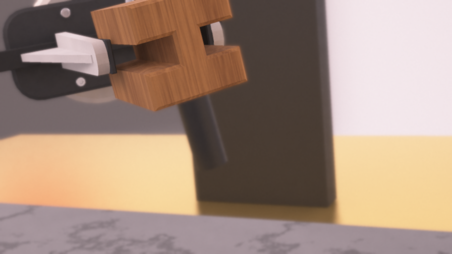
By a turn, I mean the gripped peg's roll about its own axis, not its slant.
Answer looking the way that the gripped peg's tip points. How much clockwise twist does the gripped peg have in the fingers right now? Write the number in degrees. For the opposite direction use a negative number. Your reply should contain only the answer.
4.4

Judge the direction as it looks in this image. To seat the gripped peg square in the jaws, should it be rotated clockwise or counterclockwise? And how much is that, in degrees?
4.4 degrees clockwise

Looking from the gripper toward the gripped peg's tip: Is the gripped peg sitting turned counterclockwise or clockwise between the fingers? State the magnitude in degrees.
4.4 degrees clockwise

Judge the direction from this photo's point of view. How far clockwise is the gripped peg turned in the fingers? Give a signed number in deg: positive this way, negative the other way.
-4.4
